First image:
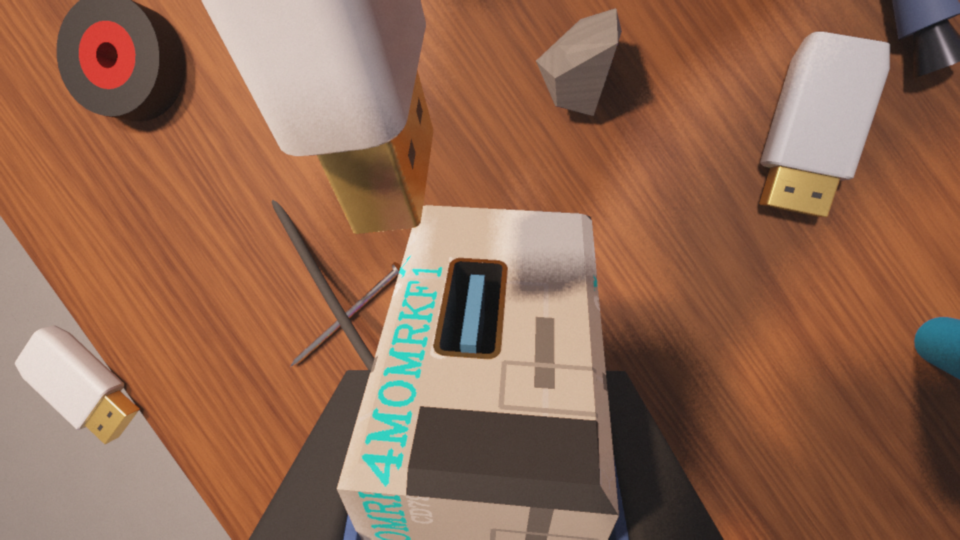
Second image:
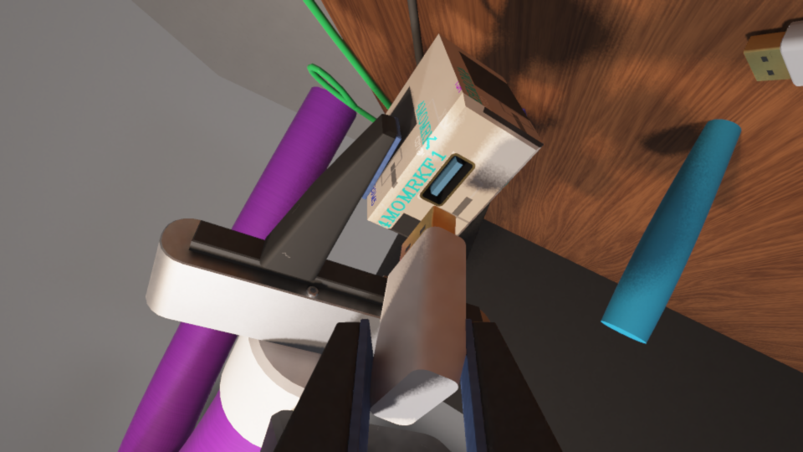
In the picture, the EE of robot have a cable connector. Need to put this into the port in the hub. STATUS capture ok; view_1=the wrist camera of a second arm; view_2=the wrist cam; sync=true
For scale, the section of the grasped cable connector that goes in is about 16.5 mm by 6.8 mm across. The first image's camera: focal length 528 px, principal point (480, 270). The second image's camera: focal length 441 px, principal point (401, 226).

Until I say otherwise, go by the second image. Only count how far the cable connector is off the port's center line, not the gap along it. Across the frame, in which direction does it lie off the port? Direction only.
left
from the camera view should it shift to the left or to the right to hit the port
to the right
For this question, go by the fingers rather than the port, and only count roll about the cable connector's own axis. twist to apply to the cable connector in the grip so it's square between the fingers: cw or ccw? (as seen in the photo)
ccw
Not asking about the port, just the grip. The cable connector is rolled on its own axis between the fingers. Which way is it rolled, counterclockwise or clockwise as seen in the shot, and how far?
Clockwise, 30°
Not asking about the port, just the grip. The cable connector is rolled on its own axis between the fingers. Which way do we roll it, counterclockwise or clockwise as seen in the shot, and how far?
Counterclockwise, 30°
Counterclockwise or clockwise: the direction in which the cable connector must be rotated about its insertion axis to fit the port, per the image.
clockwise
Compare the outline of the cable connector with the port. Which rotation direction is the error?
Counterclockwise
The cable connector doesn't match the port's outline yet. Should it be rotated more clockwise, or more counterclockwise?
It should be rotated more clockwise.
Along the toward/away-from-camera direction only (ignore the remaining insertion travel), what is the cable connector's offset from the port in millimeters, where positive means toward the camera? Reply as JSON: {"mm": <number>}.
{"mm": 2.5}
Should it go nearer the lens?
No
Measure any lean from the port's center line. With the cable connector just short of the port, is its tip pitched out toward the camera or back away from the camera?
Back away from the camera
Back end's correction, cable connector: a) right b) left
a
